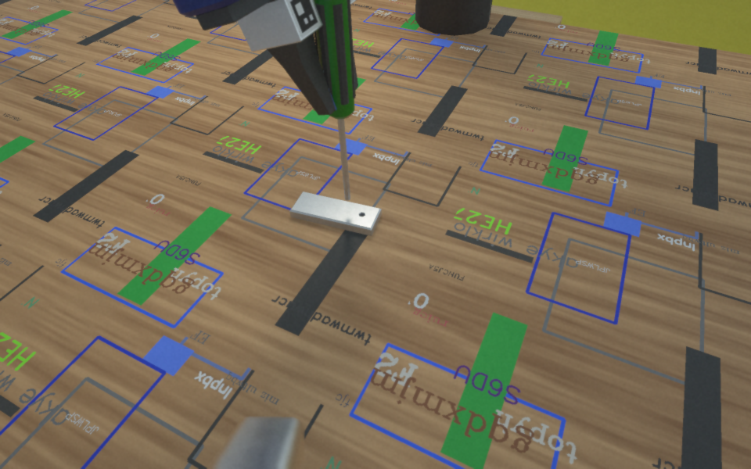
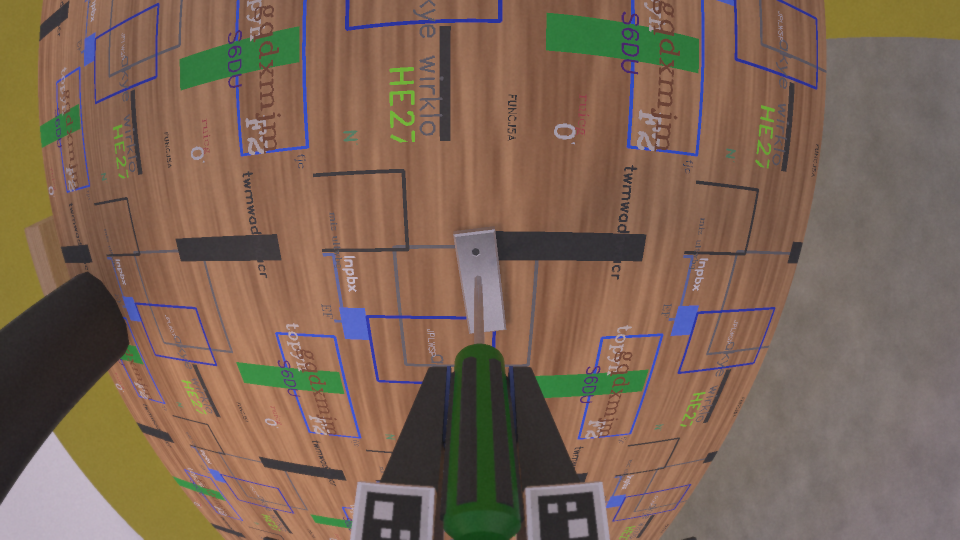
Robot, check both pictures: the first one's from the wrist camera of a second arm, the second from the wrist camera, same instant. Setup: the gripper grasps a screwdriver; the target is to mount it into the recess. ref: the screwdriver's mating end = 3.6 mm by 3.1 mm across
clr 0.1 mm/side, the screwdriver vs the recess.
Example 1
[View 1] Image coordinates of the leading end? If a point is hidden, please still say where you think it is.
(347,198)
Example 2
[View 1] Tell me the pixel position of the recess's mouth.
(361,214)
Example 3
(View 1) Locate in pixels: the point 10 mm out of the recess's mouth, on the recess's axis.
(361,202)
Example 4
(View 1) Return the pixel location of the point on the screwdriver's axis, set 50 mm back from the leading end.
(341,128)
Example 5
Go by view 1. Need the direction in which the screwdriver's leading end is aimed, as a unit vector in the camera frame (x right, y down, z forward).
[0.02, 0.68, 0.73]
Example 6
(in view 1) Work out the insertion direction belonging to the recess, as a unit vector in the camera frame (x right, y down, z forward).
[0.02, 0.68, 0.73]
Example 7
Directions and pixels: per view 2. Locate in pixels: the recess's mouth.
(475,252)
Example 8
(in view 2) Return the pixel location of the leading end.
(478,278)
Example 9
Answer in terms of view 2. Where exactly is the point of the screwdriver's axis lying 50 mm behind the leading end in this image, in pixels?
(479,342)
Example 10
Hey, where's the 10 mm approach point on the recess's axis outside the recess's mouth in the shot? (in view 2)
(475,260)
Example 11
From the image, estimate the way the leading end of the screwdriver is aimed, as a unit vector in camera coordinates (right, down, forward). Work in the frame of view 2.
[-0.01, -0.40, 0.92]
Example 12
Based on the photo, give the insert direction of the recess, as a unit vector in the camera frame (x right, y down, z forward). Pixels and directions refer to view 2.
[-0.01, -0.40, 0.92]
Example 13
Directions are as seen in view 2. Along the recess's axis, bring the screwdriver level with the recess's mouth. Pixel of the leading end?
(478,269)
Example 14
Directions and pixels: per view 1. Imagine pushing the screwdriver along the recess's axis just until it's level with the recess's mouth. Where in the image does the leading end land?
(348,211)
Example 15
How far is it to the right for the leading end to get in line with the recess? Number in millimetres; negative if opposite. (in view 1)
8
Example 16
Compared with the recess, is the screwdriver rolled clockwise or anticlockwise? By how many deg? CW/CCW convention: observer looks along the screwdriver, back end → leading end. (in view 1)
Hard to tell from this view: probably between 9.0° clockwise and 24.0° anticlockwise. I'd look again from closer, or from another side.
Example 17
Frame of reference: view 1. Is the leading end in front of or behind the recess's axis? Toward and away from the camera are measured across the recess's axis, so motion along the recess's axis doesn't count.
behind
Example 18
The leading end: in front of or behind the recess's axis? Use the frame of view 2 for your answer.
behind
